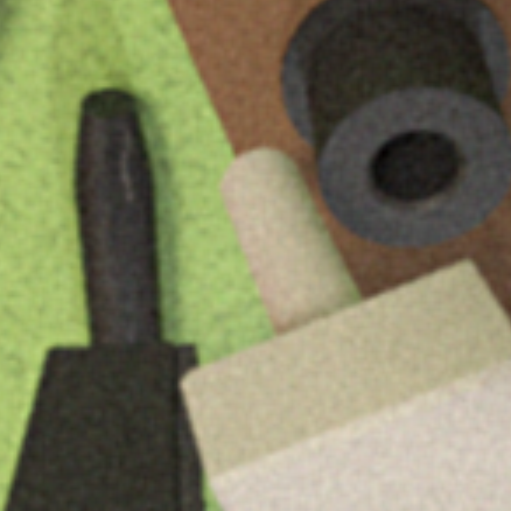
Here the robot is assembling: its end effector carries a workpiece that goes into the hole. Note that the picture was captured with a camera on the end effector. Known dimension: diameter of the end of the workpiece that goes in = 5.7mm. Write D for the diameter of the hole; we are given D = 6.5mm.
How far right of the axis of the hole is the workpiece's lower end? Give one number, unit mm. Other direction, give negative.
-11.3
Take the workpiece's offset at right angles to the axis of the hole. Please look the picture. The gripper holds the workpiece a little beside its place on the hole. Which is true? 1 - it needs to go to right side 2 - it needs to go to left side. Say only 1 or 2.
1
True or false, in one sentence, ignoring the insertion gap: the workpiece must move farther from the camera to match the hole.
True, it must move farther from the camera.
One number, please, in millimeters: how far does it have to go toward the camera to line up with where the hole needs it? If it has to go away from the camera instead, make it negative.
-2.9 mm
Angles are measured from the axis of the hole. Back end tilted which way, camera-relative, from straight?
Toward the camera.
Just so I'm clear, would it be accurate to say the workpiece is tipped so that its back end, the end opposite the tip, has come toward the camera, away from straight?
Yes
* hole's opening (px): (416, 171)
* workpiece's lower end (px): (259, 184)
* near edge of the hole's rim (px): (412, 135)
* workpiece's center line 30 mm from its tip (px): (382, 464)
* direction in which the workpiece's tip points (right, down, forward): [-0.17, -0.52, 0.84]
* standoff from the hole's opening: 2.5 mm
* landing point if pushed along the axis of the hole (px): (258, 164)
